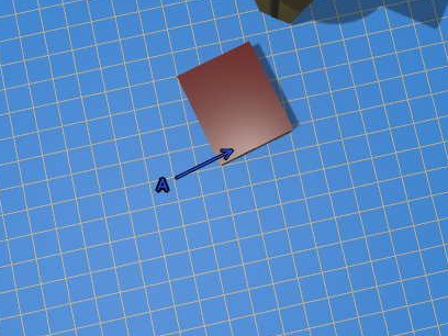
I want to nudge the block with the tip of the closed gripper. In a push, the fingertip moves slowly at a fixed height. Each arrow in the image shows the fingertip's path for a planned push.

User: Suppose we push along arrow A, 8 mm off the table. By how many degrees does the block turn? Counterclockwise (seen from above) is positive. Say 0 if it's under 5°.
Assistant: 24

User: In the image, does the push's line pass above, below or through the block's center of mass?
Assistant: Below it

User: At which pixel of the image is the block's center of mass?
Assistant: (235, 105)
